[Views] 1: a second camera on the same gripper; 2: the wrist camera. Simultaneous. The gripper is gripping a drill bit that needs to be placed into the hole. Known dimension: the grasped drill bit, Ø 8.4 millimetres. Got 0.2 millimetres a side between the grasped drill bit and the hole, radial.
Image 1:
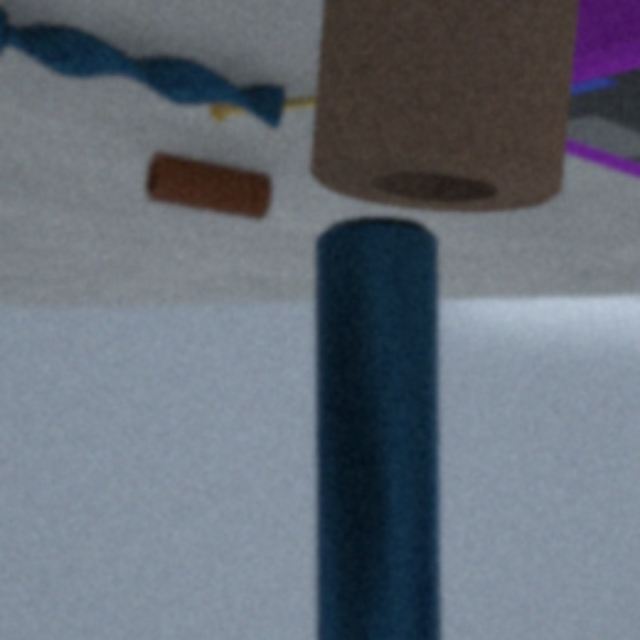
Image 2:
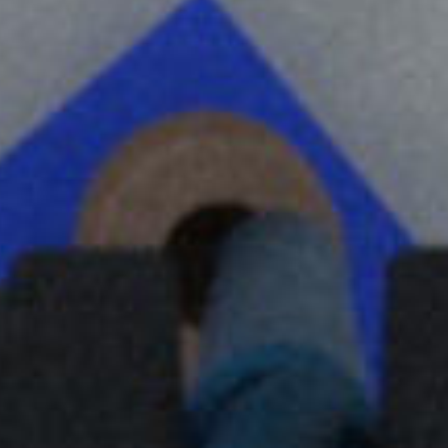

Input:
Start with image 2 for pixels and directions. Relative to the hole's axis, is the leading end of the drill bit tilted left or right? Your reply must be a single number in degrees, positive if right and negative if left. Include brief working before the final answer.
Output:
Leading end at [280, 273]
30 mm back along its center line: [281, 379]
If it were straight, that would be at [333, 321]
The difference has a component of 52.7 px left
At about 20.3 px/mm, that's 52.7 / 20.3 = 2.6 mm
Its tail end leans asin(2.6 / 30) = 5° that way, so its leading end points right
Answer: 5
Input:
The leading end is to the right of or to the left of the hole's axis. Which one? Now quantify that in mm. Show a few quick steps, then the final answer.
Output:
Leading end at [280, 273], hole at [222, 267]
Gap along the axis ≈ 3.2 mm
Pushed straight in, it lands at [276, 270]
Its miss has a component of 54.5 px right
Scale that way ≈ 14.78 px/mm
Offset = 54.5 / 14.78 = 3.7 mm
Answer: right, 3.7 mm
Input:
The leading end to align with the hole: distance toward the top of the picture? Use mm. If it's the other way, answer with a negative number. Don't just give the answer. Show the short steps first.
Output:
Leading end at [280, 273], hole at [222, 267]
Gap along the axis ≈ 3.2 mm
Pushed straight in, it lands at [276, 270]
Its miss has a component of 2.7 px toward the bottom of the picture
Scale that way ≈ 15.7 px/mm
Offset = 2.7 / 15.7 = 0.2 mm
Answer: 0.2
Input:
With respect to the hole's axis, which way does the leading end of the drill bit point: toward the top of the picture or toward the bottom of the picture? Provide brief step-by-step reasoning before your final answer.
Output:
Leading end at [280, 273]
30 mm back along its center line: [281, 379]
If it were straight, that would be at [333, 321]
The difference has a component of 58.0 px toward the bottom of the picture
At about 21.87 px/mm, that's 58.0 / 21.87 = 2.7 mm
Its tail end leans asin(2.7 / 30) = 5° that way, so its leading end points toward the top of the picture
Answer: up
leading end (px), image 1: [376, 229]
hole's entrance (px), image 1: [434, 187]
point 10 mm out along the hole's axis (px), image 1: [422, 334]
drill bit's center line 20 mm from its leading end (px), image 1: [378, 523]
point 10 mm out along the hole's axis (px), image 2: [231, 279]
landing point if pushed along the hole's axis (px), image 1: [380, 182]
